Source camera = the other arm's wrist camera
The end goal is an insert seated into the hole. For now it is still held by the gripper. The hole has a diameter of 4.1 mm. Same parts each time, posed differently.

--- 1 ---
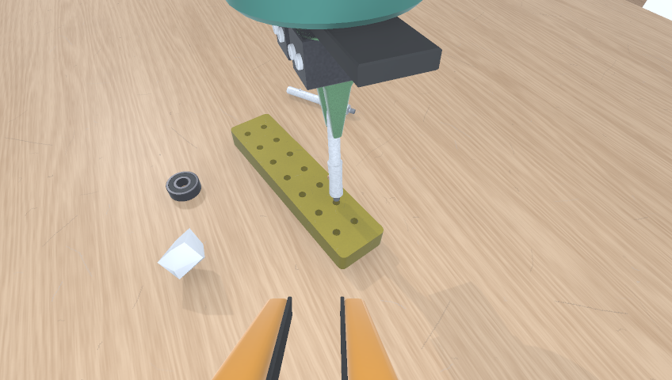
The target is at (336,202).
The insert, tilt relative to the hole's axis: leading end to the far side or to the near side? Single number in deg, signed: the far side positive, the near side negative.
-4
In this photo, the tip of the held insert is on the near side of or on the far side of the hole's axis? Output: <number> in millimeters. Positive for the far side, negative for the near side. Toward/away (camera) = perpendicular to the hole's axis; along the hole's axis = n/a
1.1
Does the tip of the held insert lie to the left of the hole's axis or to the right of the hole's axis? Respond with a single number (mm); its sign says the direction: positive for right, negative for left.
0.0

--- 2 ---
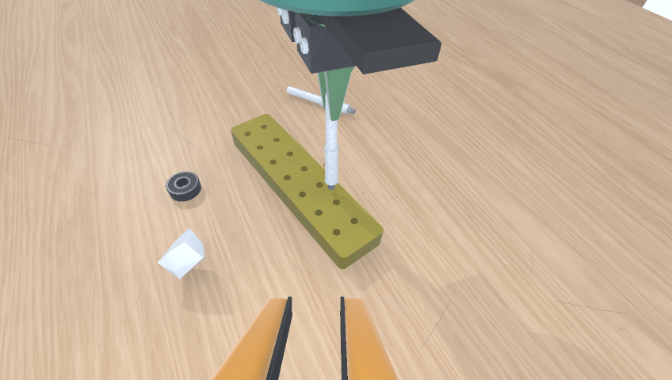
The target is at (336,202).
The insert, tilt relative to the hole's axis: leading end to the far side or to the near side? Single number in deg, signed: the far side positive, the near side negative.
-10
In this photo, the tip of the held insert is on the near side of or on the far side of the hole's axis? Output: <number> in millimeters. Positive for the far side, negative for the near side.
7.6
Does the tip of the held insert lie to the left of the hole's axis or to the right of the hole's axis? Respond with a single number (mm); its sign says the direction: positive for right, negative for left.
-3.1
